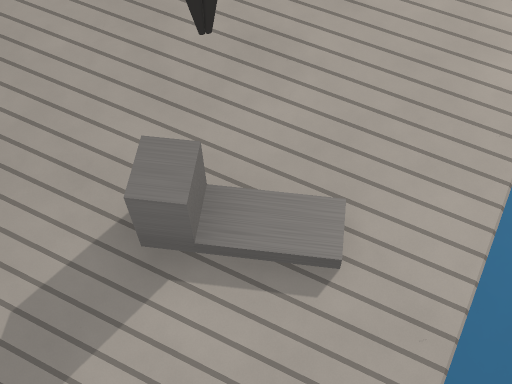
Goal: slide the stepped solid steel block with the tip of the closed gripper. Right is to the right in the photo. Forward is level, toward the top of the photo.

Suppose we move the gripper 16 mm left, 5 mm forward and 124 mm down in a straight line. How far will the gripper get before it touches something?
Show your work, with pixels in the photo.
Path of the gripper's tip: (203, 25) to (194, 154)
Height above the table: 132 mm to 8 mm
Nothing is in the way.
Answer: All the way
